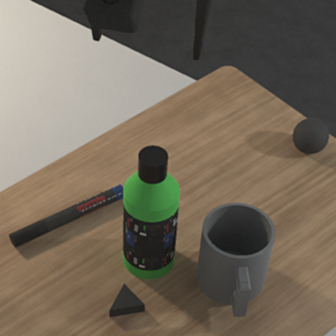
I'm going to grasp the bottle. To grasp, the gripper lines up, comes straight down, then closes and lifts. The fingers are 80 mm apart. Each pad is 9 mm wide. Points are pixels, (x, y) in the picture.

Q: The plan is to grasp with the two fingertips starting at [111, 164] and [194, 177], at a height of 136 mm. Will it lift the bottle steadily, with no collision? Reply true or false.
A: true
